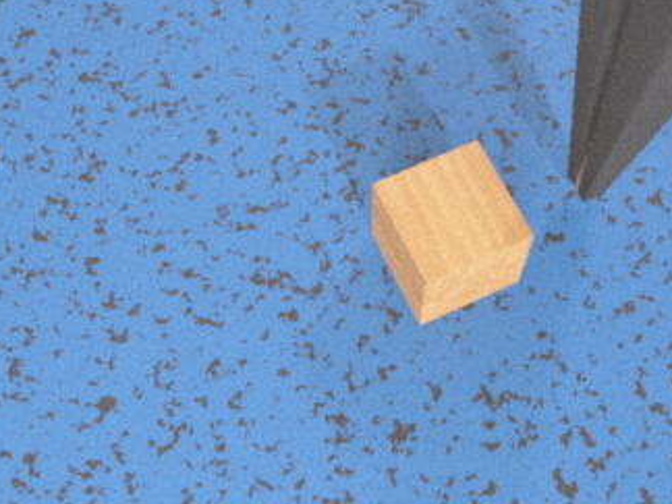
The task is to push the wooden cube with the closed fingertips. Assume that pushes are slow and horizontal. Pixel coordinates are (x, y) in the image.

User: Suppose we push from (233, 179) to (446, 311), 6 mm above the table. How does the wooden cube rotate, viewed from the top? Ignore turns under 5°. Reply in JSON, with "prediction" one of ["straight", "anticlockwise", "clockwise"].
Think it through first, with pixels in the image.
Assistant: In the image, it goes mostly right.
The center of mass is at (447, 234). Projected to the push's height, it's at (445, 247).
The push's line passes below the center of mass.
Pushing right, below the center of mass, turns it counterclockwise.
Answer: {"prediction": "anticlockwise"}
